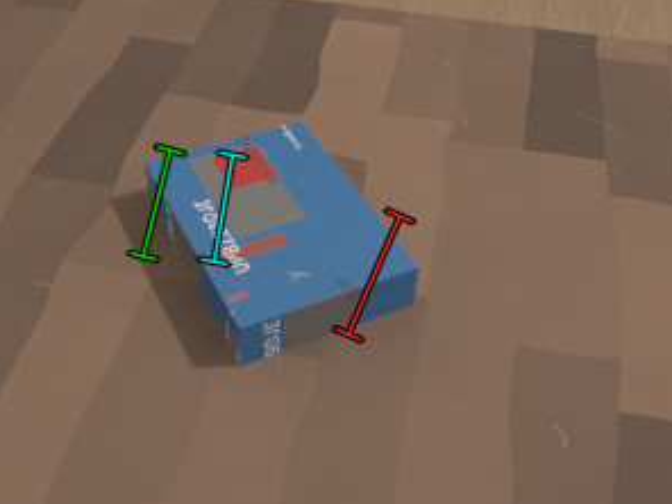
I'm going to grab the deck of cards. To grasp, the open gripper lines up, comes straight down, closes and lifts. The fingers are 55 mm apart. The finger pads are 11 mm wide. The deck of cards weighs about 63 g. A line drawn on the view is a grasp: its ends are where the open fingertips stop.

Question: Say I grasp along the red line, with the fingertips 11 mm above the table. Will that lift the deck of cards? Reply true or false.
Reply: false
